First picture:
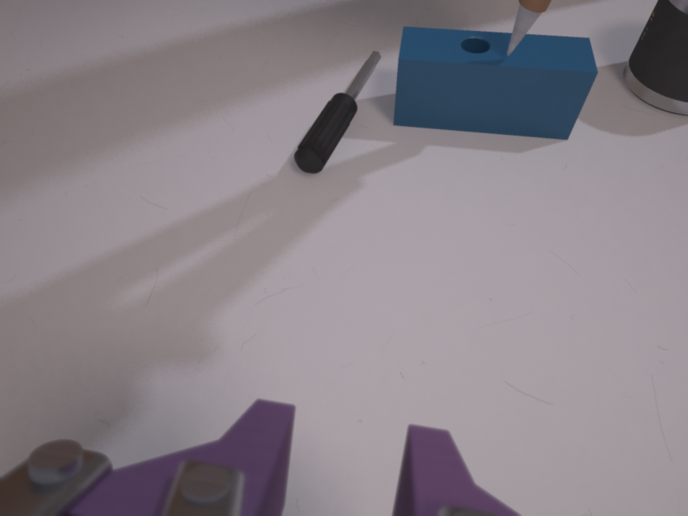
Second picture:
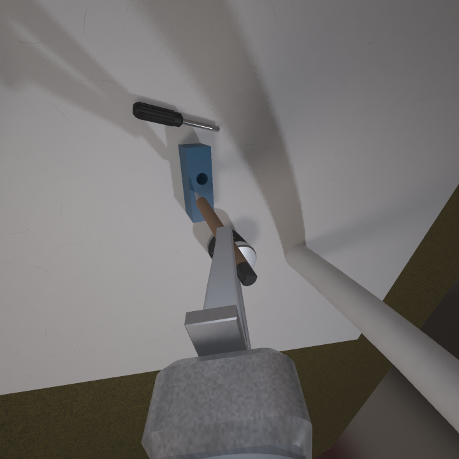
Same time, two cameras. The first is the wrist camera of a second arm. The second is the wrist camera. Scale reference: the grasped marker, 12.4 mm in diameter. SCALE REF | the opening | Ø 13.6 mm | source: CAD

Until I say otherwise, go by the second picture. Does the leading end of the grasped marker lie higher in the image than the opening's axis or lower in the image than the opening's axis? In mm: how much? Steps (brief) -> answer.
Leading end at (195, 192), opening at (202, 179)
Gap along the axis ≈ 2.2 mm
Pushed straight in, it lands at (194, 192)
Its miss has a component of 12.1 px toward the bottom of the picture
Scale that way ≈ 0.84 px/mm
Offset = 12.1 / 0.84 = 14.4 mm
Answer: Lower, 14.4 mm
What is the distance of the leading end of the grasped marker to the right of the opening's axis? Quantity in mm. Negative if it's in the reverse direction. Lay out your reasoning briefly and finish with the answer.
Leading end at (195, 192), opening at (202, 179)
Gap along the axis ≈ 2.2 mm
Pushed straight in, it lands at (194, 192)
Its miss has a component of 8.3 px to the left
Scale that way ≈ 0.82 px/mm
Offset = 8.3 / 0.82 = 10.1 mm
Answer: -10.1
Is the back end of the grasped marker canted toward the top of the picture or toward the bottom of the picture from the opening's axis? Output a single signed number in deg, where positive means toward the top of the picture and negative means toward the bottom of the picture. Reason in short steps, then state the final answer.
Leading end at (195, 192)
50 mm back along its center line: (208, 214)
If it were straight, that would be at (209, 206)
The difference has a component of 8.5 px toward the bottom of the picture
At about 0.93 px/mm, that's 8.5 / 0.93 = 9.1 mm
Its back end leans asin(9.1 / 50) = 10° that way, so its leading end points toward the top of the picture
Answer: -10
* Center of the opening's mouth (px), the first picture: (475, 44)
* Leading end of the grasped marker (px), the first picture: (508, 54)
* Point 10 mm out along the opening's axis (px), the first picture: (479, 24)
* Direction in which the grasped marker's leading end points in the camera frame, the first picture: [-0.16, 0.54, 0.82]
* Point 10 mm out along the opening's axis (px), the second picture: (204, 180)
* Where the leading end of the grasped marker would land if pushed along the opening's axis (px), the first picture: (506, 59)
